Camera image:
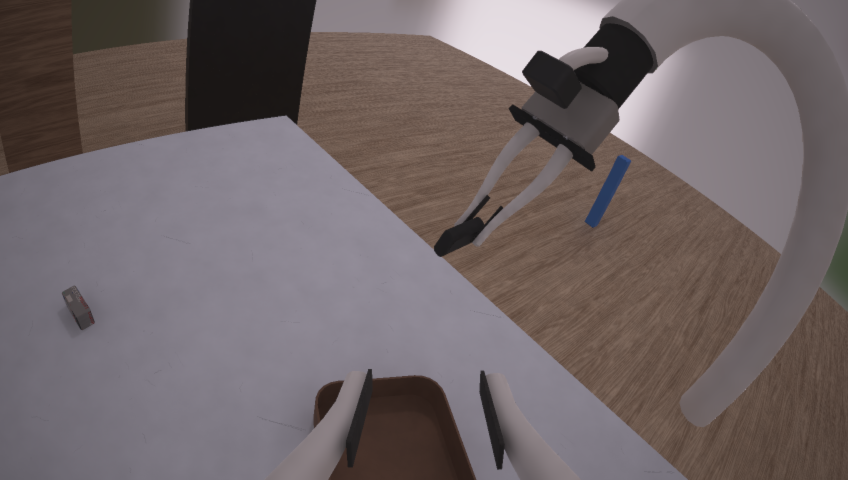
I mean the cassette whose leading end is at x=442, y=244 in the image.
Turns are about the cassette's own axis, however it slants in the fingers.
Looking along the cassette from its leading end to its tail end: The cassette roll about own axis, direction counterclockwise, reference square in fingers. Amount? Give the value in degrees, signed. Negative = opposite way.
-17
